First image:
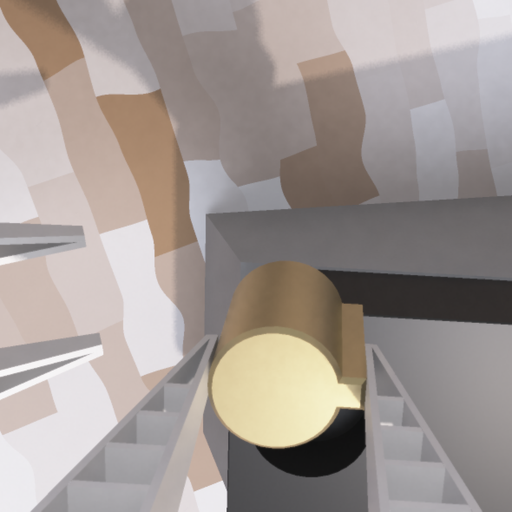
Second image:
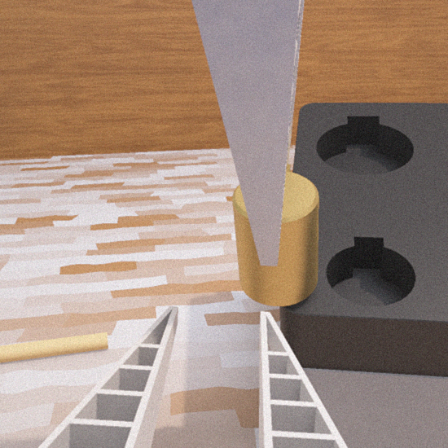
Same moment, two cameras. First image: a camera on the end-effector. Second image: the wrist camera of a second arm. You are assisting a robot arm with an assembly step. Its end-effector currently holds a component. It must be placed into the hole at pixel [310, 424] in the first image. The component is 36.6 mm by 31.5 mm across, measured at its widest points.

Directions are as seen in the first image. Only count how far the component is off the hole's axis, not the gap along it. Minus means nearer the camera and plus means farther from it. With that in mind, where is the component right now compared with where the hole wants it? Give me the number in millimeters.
-36.5 mm
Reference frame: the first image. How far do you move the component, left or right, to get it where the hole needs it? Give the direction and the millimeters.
9.8 mm right
